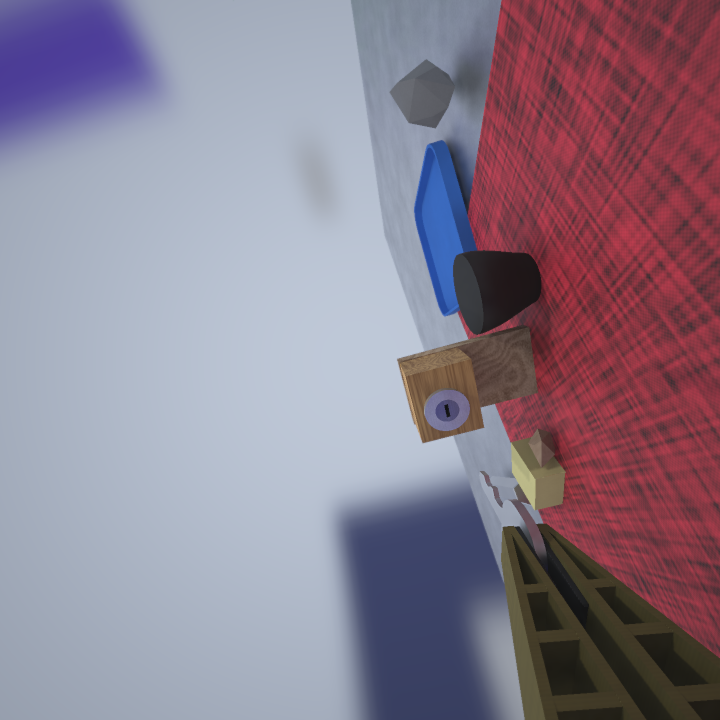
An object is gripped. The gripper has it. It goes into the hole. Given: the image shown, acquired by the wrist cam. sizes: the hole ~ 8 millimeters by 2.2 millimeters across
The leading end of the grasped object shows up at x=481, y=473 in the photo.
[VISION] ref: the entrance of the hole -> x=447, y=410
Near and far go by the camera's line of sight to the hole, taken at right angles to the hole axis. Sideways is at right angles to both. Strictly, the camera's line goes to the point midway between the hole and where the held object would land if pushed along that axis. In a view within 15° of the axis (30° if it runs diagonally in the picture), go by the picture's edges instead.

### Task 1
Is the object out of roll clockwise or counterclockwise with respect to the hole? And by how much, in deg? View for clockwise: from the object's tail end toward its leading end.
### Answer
Clockwise, 11°
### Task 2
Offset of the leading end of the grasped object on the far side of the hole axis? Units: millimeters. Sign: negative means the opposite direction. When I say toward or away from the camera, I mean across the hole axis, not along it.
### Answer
-2
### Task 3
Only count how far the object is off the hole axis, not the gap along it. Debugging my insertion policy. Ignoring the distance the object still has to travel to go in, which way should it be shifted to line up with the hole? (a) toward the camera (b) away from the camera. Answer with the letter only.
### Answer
b
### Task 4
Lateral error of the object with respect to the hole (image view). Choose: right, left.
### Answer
Left
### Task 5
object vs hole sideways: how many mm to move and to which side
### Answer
1 mm, right
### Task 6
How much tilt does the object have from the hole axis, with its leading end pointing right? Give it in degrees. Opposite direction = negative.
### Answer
1
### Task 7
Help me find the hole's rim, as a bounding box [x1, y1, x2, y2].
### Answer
[444, 404, 450, 417]
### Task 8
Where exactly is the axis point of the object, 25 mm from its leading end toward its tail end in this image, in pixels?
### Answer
x=508, y=520
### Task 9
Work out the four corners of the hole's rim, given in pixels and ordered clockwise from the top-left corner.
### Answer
x=444, y=405, x=447, y=404, x=450, y=416, x=446, y=417
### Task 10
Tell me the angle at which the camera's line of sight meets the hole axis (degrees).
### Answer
29°
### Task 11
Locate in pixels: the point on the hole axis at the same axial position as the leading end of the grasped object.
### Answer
x=486, y=475
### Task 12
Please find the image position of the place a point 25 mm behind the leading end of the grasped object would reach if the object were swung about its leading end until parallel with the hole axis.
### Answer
x=509, y=520
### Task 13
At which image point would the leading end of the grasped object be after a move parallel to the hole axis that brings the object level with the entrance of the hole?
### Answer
x=443, y=409
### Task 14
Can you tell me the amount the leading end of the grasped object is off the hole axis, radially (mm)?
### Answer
2 mm
